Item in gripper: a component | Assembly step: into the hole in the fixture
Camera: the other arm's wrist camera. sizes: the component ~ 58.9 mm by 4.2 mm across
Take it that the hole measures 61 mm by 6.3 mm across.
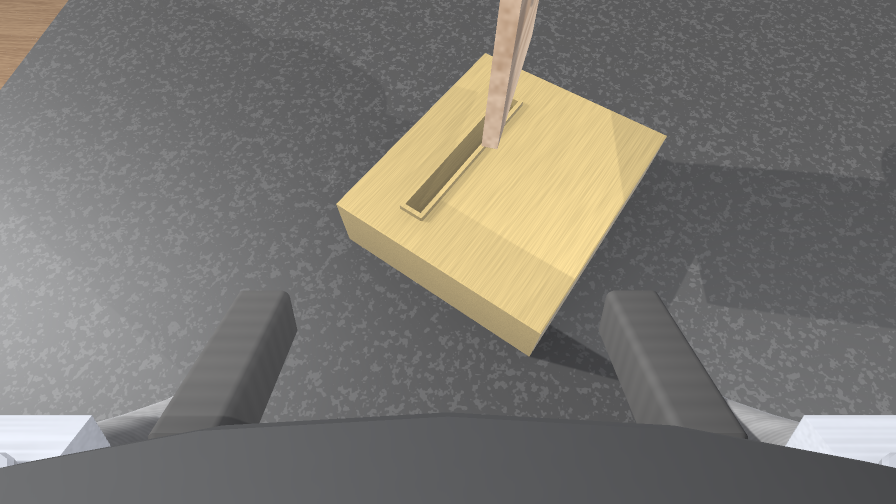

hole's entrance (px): [465, 149]
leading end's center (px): [509, 84]
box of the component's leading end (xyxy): [481, 33, 531, 149]
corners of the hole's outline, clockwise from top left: [504, 94], [518, 101], [420, 213], [405, 203]
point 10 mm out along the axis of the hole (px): [466, 129]
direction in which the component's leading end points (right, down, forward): [-0.04, 0.59, 0.81]
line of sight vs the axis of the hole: 41°
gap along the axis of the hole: 28.6 mm
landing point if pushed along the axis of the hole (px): [500, 149]
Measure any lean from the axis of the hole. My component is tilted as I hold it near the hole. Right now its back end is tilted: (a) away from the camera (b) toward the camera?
a
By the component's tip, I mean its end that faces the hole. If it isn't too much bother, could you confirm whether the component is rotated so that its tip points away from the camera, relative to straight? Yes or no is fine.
No
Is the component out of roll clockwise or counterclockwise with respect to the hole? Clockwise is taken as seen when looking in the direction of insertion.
counterclockwise
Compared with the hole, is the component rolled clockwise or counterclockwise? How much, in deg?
20° counterclockwise
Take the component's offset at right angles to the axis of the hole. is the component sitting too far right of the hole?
yes
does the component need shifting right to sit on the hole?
no
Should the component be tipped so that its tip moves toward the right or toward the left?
Its tip should move toward the right.
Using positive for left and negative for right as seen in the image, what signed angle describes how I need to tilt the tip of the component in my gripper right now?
-2°
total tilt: 8°
